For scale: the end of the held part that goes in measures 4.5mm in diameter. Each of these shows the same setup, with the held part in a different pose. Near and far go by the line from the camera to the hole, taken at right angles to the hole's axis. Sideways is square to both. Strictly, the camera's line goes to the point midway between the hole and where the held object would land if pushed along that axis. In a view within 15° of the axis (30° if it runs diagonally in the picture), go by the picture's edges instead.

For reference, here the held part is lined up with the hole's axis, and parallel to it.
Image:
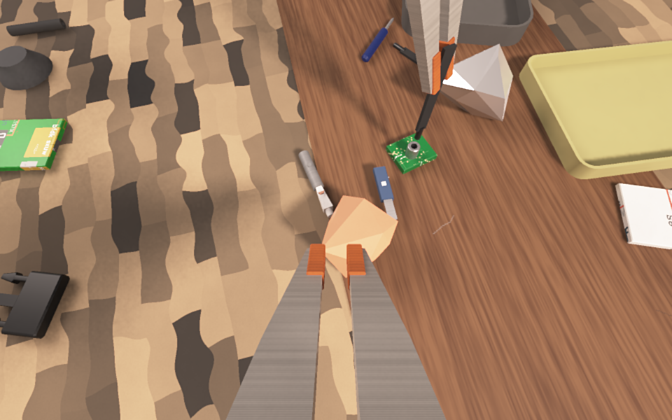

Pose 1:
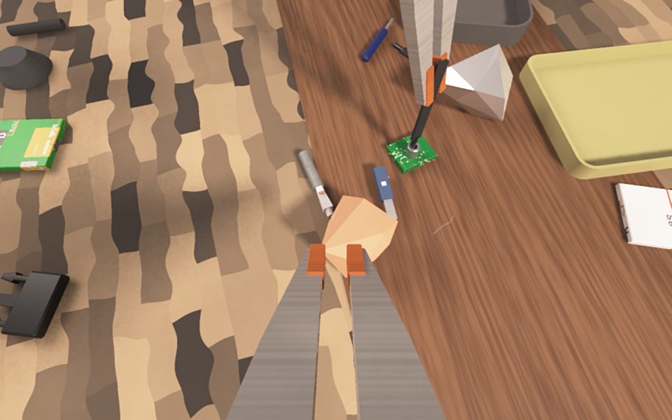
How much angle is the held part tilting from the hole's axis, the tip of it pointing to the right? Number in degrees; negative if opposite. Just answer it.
-0.1
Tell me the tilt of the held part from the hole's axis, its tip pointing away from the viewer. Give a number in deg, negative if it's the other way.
-0.6
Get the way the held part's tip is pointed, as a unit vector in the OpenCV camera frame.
[-0.01, 0.43, 0.90]

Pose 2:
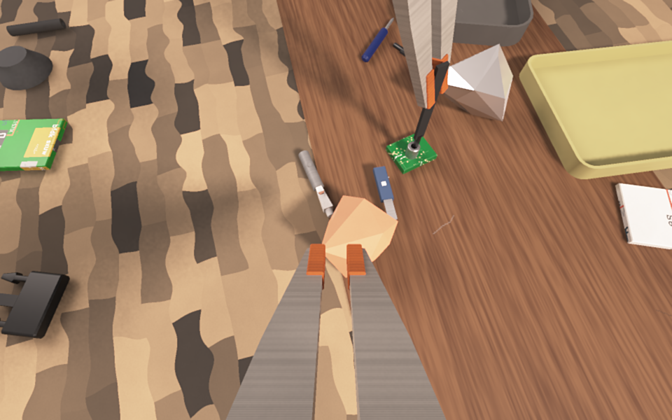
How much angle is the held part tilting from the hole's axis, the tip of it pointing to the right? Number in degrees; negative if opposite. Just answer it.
0.8
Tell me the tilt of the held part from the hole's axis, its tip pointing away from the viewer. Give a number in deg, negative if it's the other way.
2.6
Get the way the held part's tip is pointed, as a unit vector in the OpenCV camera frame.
[0.03, 0.39, 0.92]

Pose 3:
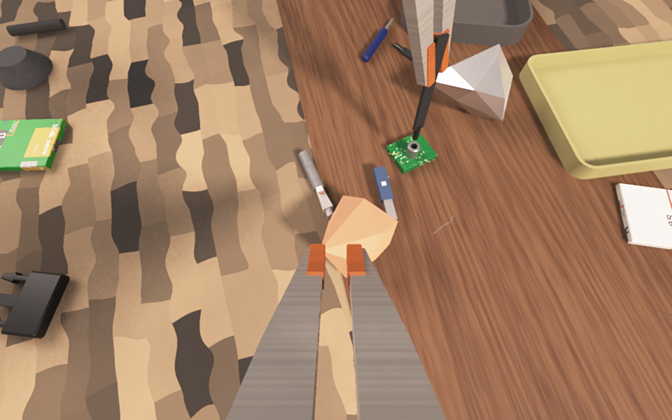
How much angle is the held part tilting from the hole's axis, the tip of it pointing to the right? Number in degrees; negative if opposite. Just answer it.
3.1
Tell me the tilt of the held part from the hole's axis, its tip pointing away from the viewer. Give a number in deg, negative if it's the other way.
-4.7
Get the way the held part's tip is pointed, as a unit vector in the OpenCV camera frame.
[0.02, 0.51, 0.86]

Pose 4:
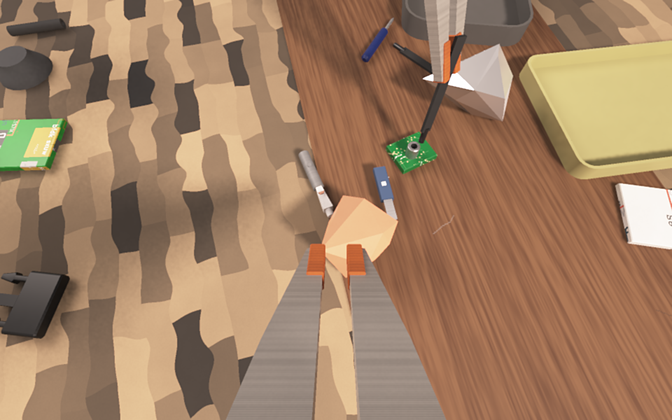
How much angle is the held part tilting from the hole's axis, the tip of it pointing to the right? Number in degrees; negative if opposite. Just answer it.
0.0
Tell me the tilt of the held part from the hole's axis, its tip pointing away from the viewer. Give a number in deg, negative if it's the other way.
-16.2
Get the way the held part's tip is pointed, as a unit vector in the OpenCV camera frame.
[-0.11, 0.64, 0.76]

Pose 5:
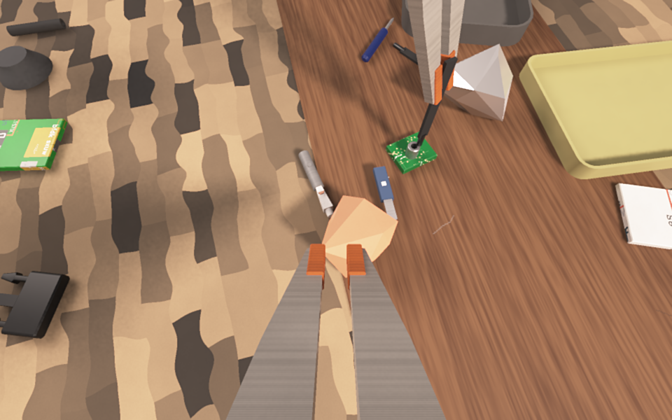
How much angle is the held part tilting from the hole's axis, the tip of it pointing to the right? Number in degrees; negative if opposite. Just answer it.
0.0
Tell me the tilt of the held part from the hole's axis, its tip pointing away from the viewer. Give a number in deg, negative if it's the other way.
0.0
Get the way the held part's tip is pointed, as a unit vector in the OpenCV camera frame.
[0.00, 0.42, 0.91]

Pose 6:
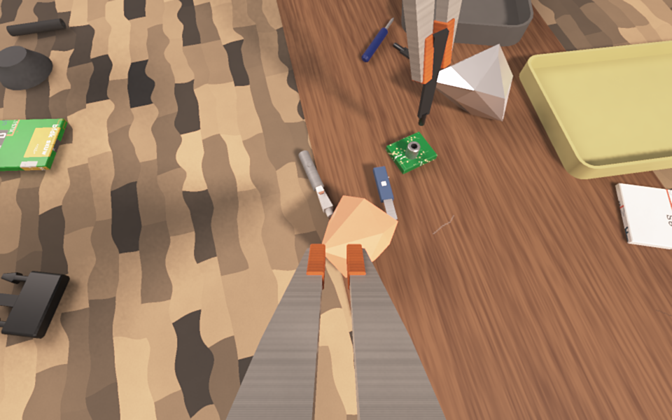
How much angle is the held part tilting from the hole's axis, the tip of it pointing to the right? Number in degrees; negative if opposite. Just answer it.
4.1
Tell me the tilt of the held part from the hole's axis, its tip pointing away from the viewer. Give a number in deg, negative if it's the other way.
9.2
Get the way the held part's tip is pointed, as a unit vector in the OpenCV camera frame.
[0.12, 0.30, 0.94]

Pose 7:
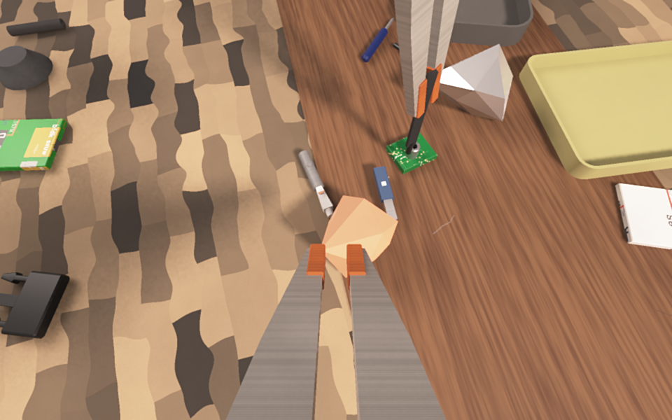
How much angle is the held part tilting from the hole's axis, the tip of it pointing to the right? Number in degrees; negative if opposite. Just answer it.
1.5
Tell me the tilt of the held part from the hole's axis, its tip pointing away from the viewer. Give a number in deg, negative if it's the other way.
2.7
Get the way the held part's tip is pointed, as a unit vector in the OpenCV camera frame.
[0.04, 0.39, 0.92]
